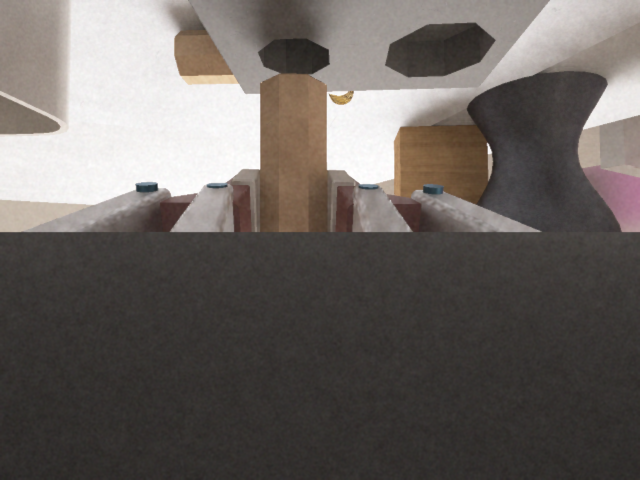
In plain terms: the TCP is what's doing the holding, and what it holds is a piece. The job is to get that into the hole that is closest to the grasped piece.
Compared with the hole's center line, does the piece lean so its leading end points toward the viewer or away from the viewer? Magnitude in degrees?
0.0 degrees
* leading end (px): (293, 88)
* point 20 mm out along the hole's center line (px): (295, 119)
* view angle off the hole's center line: 62.1 degrees
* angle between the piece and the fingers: 69.0 degrees
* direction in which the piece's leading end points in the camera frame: [0.00, -1.00, 0.04]
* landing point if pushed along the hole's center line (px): (293, 57)
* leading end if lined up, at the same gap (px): (294, 88)
